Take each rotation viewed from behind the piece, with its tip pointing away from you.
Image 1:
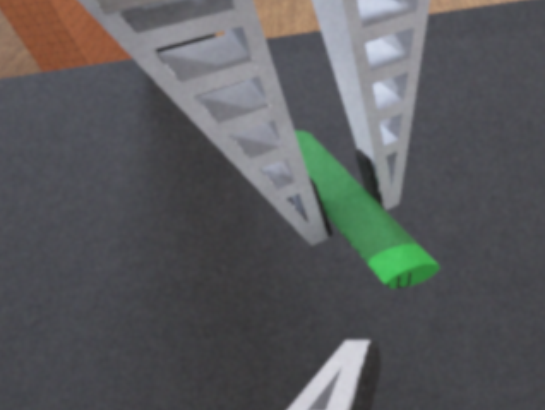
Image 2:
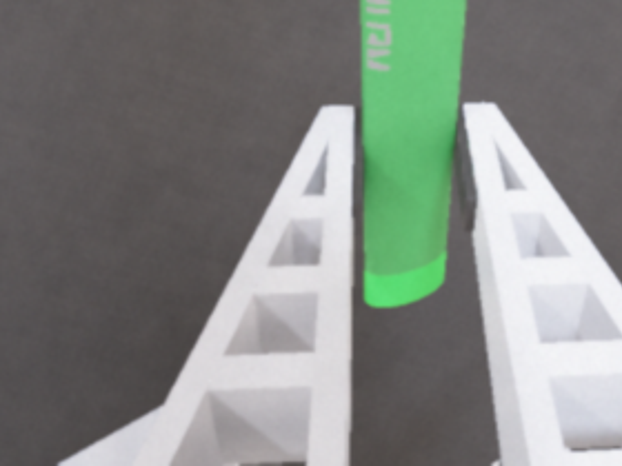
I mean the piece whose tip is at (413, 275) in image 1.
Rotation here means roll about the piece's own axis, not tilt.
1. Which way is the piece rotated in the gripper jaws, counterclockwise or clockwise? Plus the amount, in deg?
Counterclockwise, 16°
